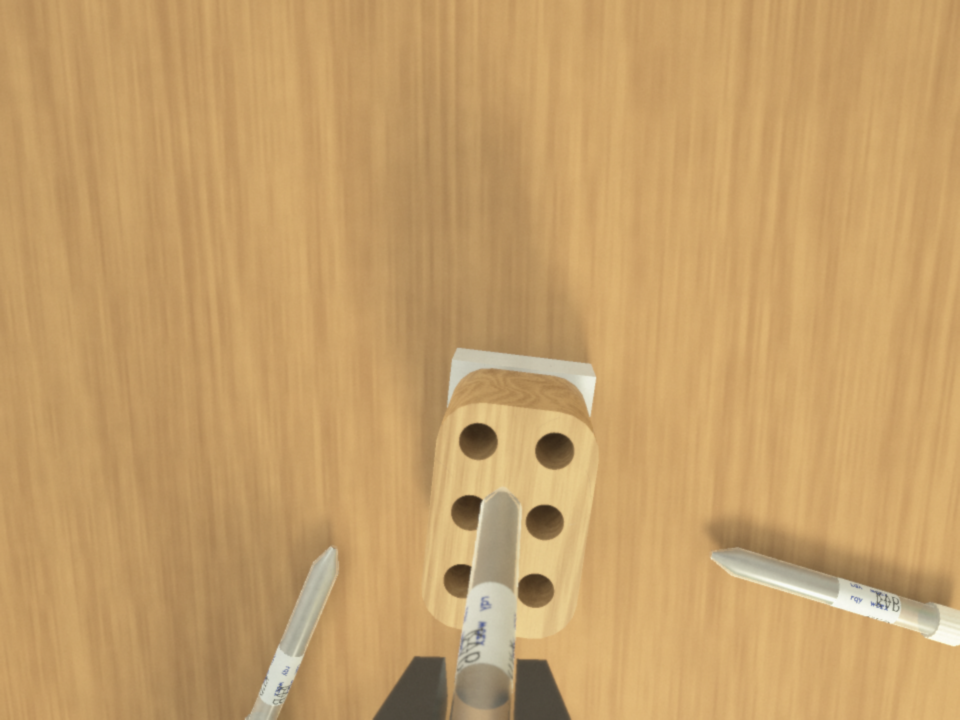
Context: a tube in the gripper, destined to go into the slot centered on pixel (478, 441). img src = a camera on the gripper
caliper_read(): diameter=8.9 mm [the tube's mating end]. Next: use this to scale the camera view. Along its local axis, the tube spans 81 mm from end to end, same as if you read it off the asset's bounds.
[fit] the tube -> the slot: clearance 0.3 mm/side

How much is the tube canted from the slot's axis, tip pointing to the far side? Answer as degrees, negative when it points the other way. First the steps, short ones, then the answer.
Tip at [503, 490]
50 mm back along its center line: [487, 642]
If it were straight, that would be at [494, 606]
The difference has a component of 38.4 px to the far side
At about 5.53 px/mm, that's 38.4 / 5.53 = 6.9 mm
Its back end leans asin(6.9 / 50) = 8° that way, so its tip points to the near side
Answer: -8
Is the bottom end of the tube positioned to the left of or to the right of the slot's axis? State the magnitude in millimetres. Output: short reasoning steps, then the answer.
Tip at [503, 490], slot at [478, 441]
Gap along the axis ≈ 13.2 mm
Pushed straight in, it lands at [504, 470]
Its miss has a component of 29.9 px right
Scale that way ≈ 4.13 px/mm
Offset = 29.9 / 4.13 = 7.2 mm
Answer: 7.2 mm right
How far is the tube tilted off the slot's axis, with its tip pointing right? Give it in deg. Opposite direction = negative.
0
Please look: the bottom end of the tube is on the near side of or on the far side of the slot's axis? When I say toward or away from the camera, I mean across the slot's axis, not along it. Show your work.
Tip at [503, 490], slot at [478, 441]
Gap along the axis ≈ 13.2 mm
Pushed straight in, it lands at [504, 470]
Its miss has a component of 25.1 px to the far side
Scale that way ≈ 3.93 px/mm
Offset = 25.1 / 3.93 = 6.4 mm
Answer: far side
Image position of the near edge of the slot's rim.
[480, 422]
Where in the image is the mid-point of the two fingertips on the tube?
[481, 677]
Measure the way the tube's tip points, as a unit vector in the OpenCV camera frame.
[0.08, -0.34, 0.94]
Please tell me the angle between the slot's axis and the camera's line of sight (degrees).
19
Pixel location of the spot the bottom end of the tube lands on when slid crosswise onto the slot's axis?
[474, 460]
